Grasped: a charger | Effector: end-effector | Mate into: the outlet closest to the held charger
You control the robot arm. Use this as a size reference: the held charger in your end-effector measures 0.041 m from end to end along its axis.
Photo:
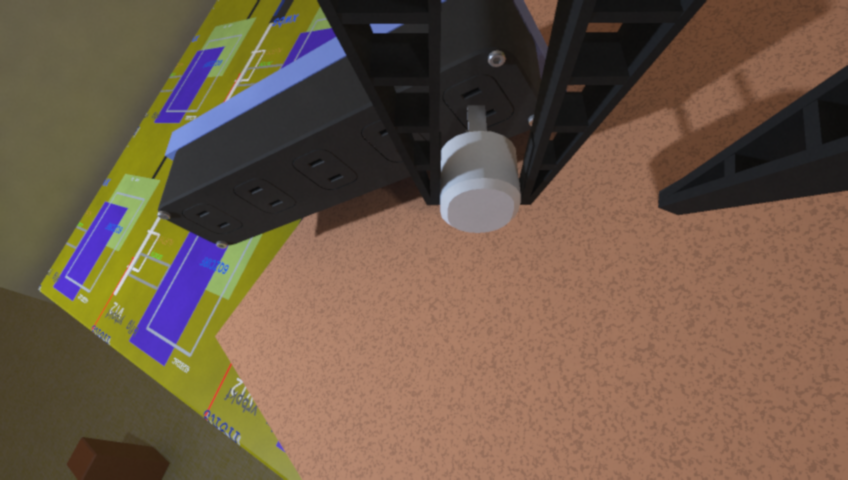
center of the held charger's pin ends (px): (474, 118)
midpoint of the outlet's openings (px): (478, 104)
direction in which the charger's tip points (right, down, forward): [0.00, -0.86, 0.50]
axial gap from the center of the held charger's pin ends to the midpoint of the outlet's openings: 0.7 cm
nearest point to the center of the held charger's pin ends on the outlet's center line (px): (479, 118)
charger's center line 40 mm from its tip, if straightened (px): (480, 208)
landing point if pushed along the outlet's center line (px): (473, 103)
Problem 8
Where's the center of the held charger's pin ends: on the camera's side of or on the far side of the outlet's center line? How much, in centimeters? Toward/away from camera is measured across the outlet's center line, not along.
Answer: 0.0 cm
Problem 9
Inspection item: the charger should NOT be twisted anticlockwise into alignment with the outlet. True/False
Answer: False
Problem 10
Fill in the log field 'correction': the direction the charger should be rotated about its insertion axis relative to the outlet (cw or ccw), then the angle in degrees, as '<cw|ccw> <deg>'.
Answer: ccw 32
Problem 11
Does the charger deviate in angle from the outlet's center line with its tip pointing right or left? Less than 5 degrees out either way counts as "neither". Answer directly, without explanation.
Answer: neither
